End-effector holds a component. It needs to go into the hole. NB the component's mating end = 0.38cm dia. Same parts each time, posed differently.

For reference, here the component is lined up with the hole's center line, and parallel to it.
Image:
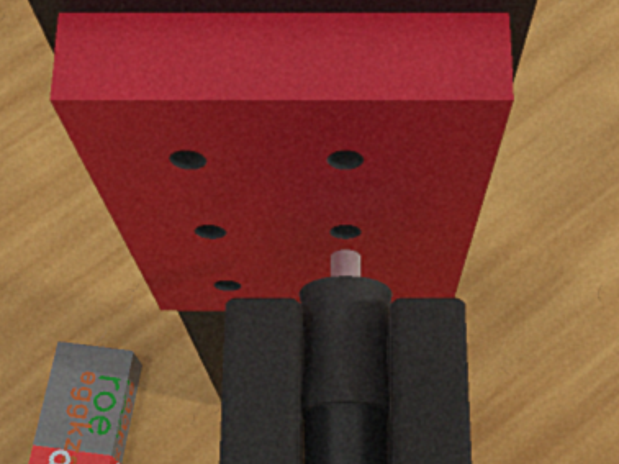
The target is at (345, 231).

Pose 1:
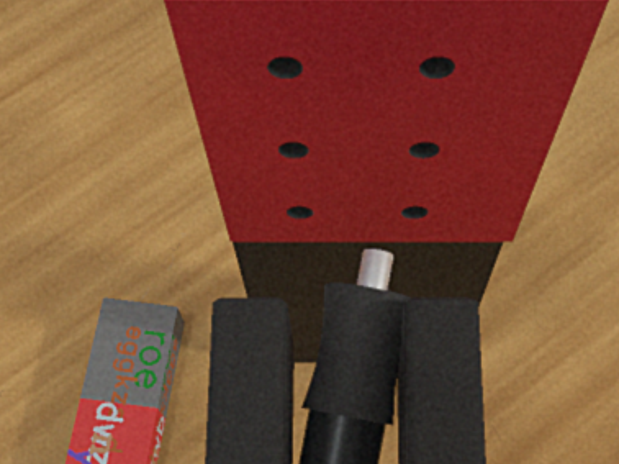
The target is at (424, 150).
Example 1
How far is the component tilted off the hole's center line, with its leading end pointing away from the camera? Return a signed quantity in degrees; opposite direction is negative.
-14
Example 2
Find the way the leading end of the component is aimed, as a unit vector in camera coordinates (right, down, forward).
[0.19, -0.98, 0.04]

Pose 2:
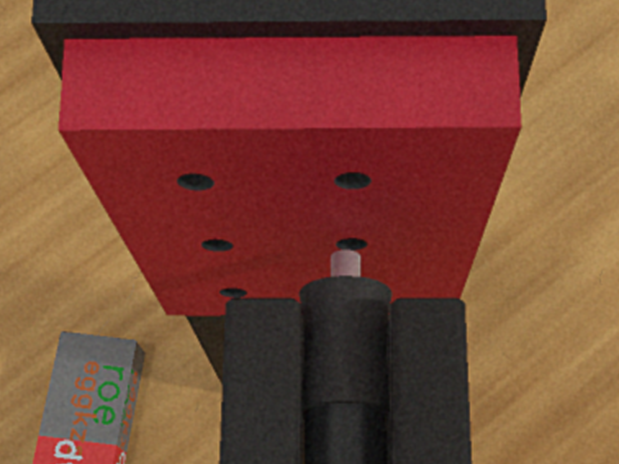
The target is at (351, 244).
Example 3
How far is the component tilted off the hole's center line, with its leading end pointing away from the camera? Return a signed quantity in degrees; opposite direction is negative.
2
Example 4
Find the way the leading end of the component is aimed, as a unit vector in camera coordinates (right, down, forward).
[0.00, -0.96, 0.29]

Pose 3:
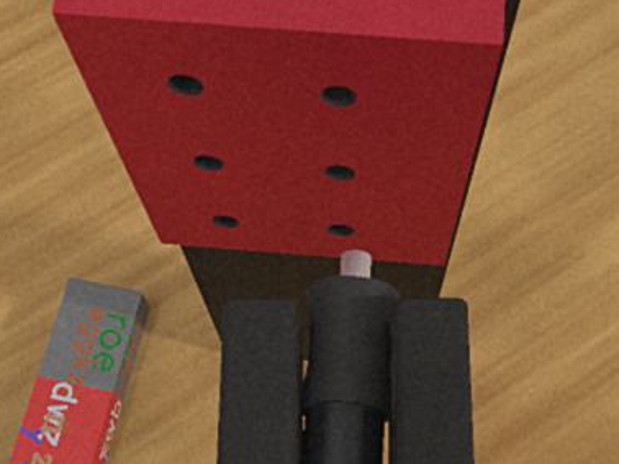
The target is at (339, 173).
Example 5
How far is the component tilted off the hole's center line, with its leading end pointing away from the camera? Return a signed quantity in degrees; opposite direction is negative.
1
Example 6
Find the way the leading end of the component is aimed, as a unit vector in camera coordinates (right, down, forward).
[0.07, -0.96, 0.29]

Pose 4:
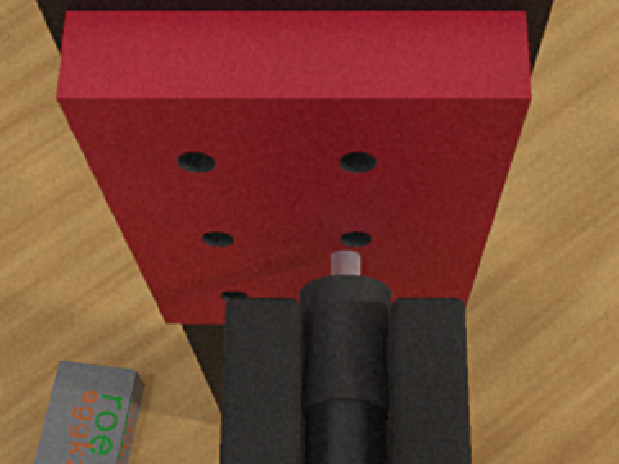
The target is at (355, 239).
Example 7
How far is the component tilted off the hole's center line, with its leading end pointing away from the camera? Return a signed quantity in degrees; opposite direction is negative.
0
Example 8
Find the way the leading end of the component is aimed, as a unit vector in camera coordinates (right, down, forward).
[0.00, -0.95, 0.32]

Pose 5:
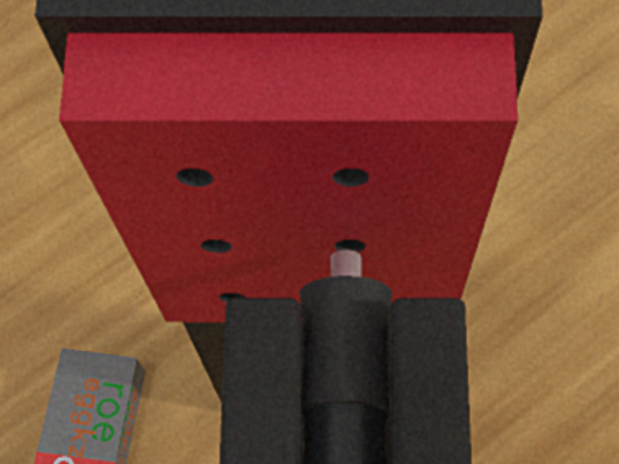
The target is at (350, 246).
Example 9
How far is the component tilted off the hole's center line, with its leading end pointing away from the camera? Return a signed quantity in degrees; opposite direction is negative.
0
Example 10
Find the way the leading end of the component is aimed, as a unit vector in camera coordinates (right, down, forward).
[0.00, -0.96, 0.29]

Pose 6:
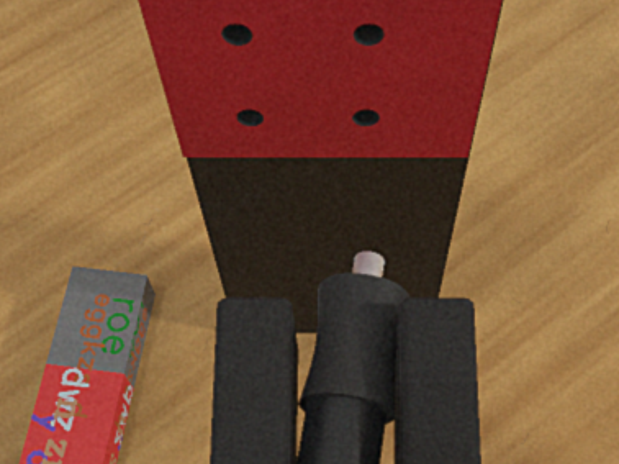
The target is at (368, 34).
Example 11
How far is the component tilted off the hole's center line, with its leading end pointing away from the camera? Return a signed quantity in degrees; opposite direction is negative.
0
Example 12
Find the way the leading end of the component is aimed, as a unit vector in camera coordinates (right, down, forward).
[0.14, -0.93, 0.35]

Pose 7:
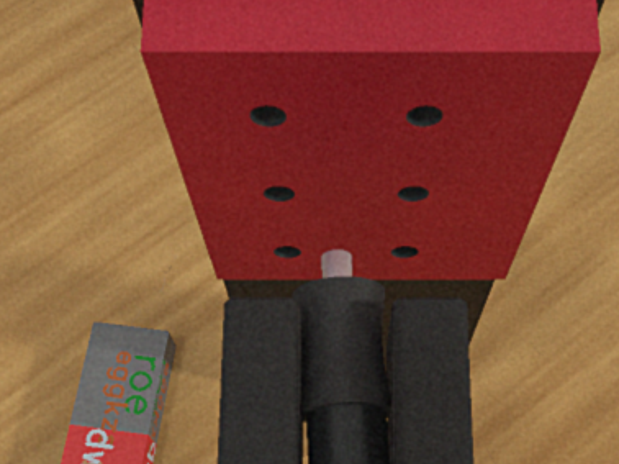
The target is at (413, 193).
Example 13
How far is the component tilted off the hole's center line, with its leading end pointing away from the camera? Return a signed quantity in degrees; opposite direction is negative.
-1
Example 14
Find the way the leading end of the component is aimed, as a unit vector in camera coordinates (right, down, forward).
[-0.06, -0.96, 0.27]
